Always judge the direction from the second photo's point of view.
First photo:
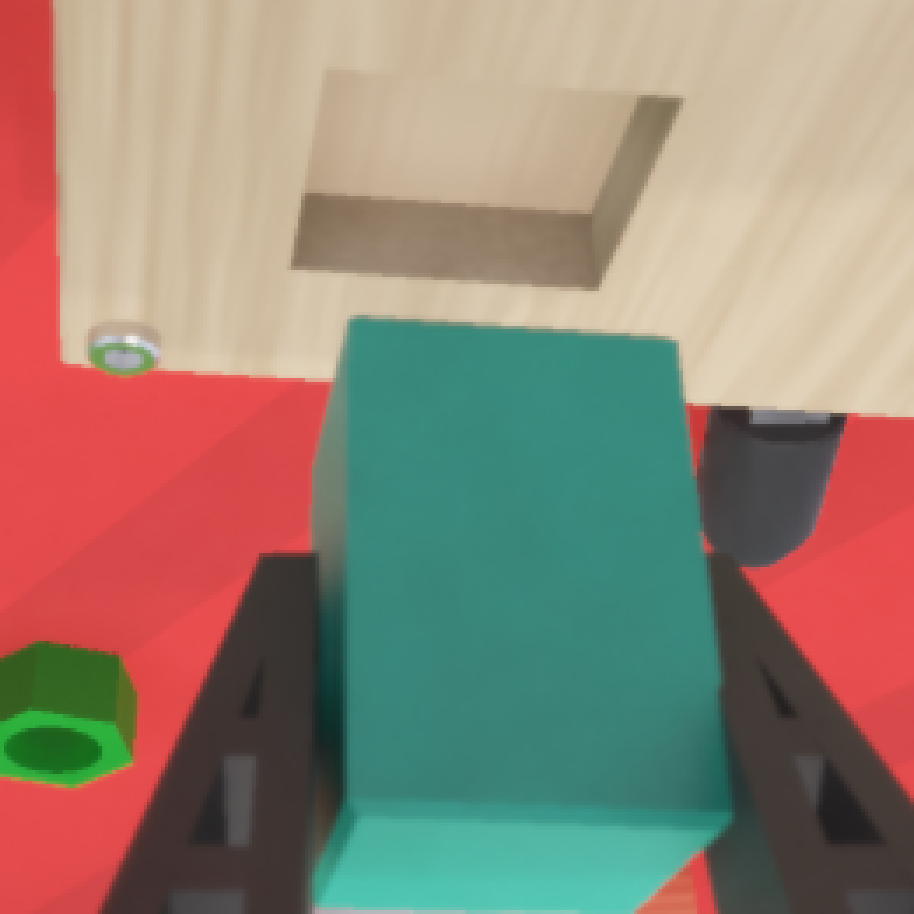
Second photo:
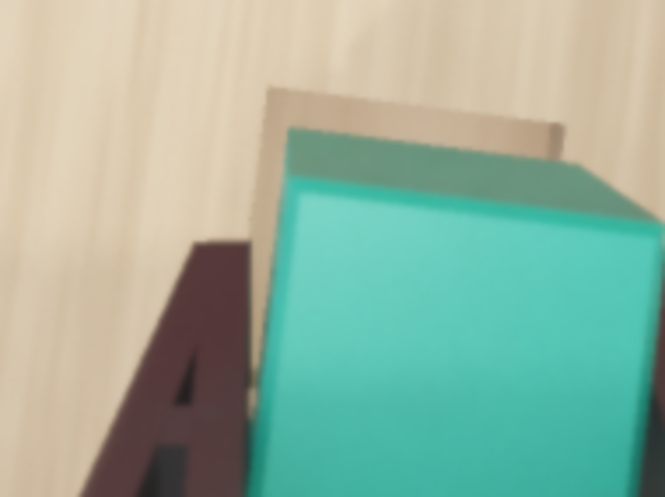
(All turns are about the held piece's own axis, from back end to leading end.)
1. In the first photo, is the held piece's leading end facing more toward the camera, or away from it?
Away
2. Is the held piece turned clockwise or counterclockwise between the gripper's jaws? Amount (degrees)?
Clockwise, 7 deg
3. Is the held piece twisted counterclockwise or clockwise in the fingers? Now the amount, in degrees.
Clockwise, 7 deg
